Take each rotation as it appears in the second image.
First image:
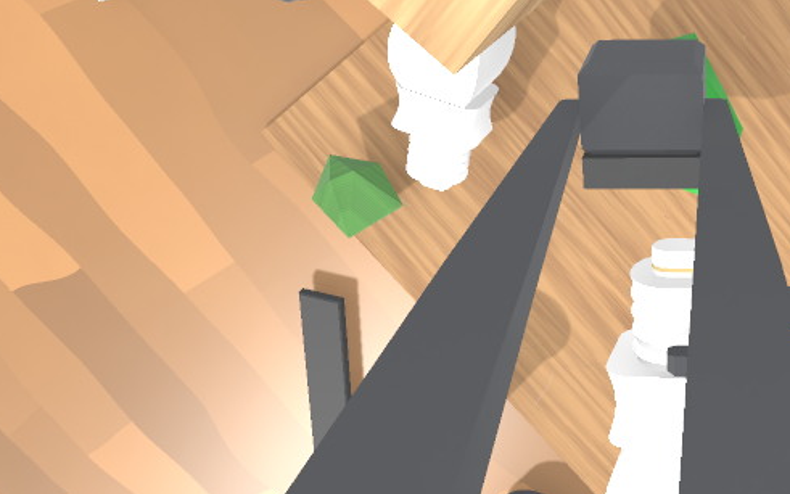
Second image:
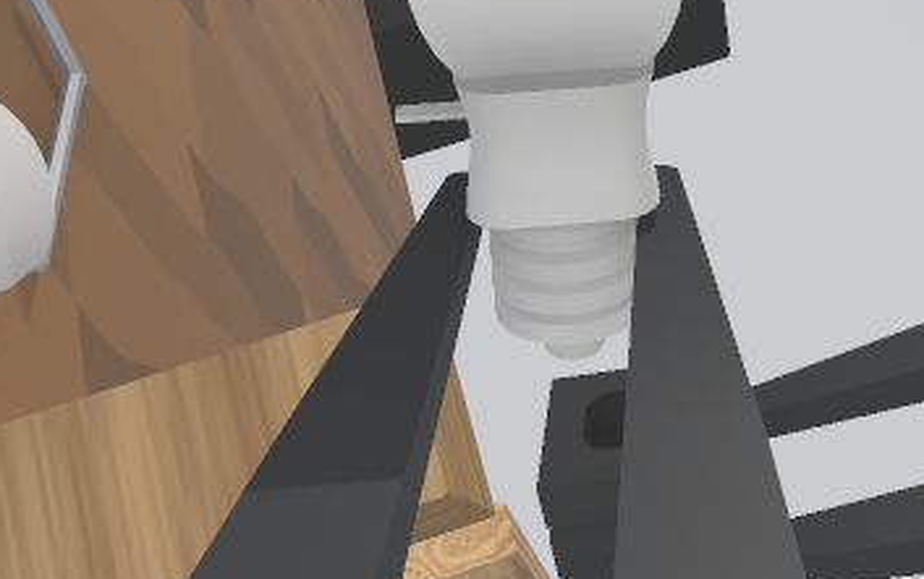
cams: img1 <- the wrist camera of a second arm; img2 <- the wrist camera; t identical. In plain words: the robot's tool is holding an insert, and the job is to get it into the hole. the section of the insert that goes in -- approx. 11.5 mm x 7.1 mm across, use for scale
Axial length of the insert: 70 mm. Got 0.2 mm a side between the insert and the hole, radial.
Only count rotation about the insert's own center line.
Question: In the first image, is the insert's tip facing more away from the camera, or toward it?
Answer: Toward
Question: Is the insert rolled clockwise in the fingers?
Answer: No
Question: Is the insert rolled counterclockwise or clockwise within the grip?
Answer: Counterclockwise
